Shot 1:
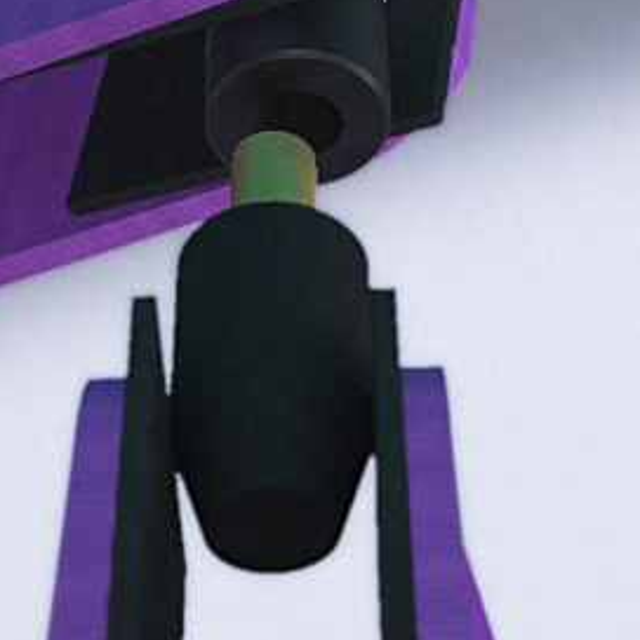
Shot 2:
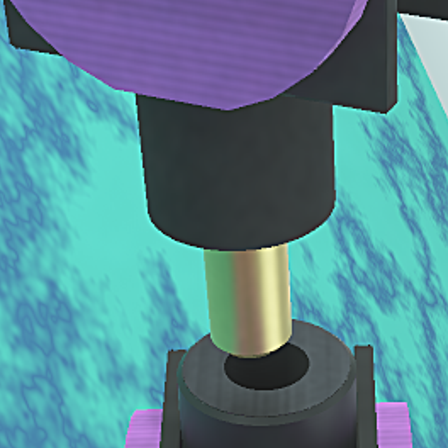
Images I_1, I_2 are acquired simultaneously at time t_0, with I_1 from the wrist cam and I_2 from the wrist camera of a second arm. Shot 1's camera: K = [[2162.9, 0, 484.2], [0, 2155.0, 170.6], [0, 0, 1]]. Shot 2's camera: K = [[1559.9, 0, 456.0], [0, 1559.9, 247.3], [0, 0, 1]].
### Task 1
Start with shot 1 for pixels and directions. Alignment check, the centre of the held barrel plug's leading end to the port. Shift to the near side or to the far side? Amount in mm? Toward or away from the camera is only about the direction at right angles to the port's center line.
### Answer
far side, 0.1 mm
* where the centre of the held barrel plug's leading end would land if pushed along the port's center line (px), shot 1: (273, 123)
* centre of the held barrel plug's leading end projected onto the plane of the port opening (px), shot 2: (253, 377)
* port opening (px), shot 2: (266, 365)
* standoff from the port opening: 3.1 mm
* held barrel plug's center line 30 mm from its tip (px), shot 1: (272, 512)
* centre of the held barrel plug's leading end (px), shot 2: (252, 341)
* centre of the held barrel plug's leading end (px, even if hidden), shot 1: (273, 154)
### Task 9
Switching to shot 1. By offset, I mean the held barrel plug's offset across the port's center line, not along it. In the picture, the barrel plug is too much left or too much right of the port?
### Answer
Too much left
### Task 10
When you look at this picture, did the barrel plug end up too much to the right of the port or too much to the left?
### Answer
left
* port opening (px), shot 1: (298, 124)
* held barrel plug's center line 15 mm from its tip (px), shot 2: (238, 146)
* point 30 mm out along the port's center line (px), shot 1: (304, 474)
